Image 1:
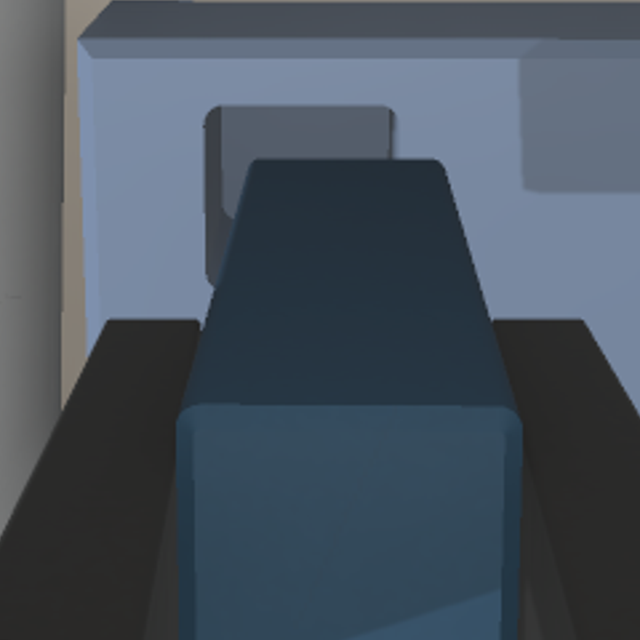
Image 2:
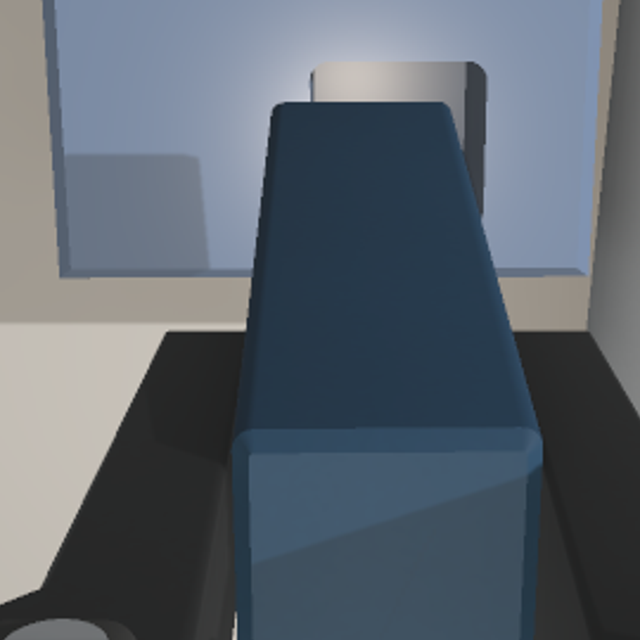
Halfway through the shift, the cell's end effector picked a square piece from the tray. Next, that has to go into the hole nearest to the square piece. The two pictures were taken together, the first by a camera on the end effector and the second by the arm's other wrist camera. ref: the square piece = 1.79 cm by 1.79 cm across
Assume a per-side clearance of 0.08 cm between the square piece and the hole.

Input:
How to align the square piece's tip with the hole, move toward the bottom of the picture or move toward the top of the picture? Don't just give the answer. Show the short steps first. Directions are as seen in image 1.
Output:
Tip at (346, 252), hole at (301, 200)
Gap along the axis ≈ 16.3 mm
Pushed straight in, it lands at (344, 206)
Its miss has a component of 6.6 px toward the bottom of the picture
Scale that way ≈ 9.58 px/mm
Offset = 6.6 / 9.58 = 0.7 mm
=> up
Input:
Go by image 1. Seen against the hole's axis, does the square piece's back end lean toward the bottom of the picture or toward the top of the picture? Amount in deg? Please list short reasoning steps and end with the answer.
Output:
Tip at (346, 252)
50 mm back along its center line: (347, 446)
If it were straight, that would be at (354, 475)
The difference has a component of 28.8 px toward the top of the picture
At about 14.82 px/mm, that's 28.8 / 14.82 = 1.9 mm
Its back end leans asin(1.9 / 50) = 2° that way, so its tip points toward the bottom of the picture
=> up, 2 degrees
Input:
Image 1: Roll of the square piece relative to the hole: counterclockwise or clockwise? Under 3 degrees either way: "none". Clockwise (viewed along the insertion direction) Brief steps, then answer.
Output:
Across its tip, its midline runs from (259, 251) to (432, 252)
Matched to the hole, that would run from (259, 251) to (432, 252)
So it's rolled about 0°
=> none
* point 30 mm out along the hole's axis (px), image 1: (295, 290)
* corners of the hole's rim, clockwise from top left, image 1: (202, 104), (399, 105), (397, 292), (205, 292)
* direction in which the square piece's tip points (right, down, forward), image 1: [0.02, -0.20, 0.98]
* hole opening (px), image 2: (397, 147)
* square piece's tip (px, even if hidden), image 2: (360, 184)
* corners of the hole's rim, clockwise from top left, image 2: (309, 61), (487, 61), (482, 229), (311, 230)
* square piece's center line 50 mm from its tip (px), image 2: (376, 418)
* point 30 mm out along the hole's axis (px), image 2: (409, 234)
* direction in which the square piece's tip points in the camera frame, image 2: [-0.02, -0.34, 0.94]
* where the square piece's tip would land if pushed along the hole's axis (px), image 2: (358, 141)
